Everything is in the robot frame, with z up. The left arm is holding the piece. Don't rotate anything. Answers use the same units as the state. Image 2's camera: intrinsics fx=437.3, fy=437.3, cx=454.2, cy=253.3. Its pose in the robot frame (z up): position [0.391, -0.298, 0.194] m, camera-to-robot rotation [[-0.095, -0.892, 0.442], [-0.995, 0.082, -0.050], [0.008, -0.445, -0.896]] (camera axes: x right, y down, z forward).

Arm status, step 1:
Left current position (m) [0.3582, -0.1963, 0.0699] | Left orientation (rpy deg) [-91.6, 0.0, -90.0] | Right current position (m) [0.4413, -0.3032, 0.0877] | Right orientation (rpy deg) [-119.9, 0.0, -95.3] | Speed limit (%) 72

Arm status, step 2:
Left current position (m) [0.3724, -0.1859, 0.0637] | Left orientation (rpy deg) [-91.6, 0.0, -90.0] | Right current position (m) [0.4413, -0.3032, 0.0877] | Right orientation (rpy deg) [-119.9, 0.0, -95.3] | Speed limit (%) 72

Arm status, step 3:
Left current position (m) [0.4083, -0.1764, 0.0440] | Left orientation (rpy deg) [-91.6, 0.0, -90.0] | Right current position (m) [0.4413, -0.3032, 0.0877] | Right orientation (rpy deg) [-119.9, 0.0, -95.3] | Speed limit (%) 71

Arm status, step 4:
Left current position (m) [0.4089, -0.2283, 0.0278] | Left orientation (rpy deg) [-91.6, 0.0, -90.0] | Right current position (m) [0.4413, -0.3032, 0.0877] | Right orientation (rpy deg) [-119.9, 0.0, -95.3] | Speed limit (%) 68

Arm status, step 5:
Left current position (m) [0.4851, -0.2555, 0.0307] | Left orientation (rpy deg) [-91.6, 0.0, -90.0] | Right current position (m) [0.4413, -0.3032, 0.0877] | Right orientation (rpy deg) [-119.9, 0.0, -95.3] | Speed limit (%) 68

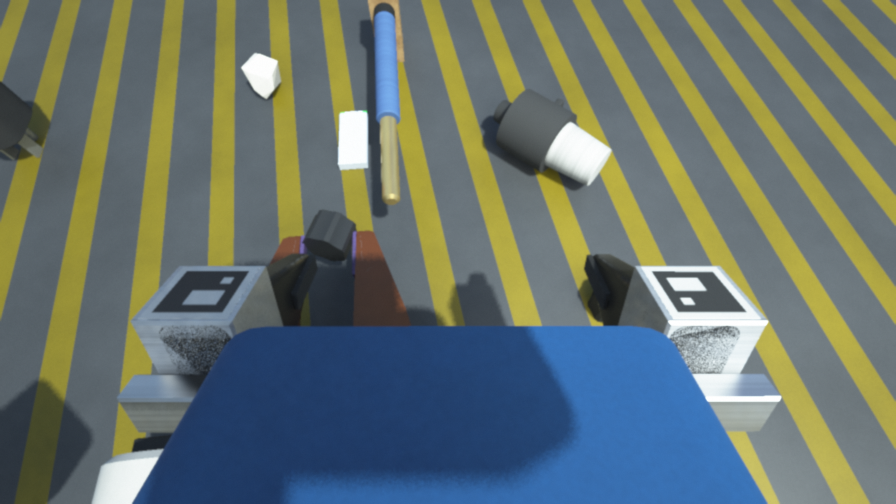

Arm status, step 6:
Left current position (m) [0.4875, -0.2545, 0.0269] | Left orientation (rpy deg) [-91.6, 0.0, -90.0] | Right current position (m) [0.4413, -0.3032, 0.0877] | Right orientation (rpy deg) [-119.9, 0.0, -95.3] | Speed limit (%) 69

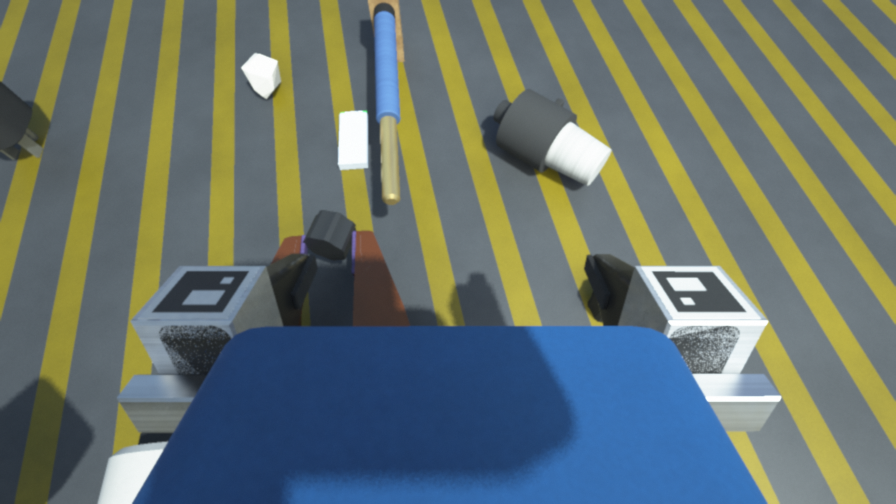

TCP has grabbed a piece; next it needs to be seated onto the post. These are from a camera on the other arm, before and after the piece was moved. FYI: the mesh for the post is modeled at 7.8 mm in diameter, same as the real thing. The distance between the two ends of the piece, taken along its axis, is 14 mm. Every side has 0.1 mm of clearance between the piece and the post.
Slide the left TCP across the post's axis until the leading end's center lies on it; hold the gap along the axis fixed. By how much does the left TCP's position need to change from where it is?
[0.0000, -0.0248, 0.0066]
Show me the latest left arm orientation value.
[-91.6, 0.0, -90.0]
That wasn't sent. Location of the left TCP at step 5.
[0.4851, -0.2555, 0.0307]
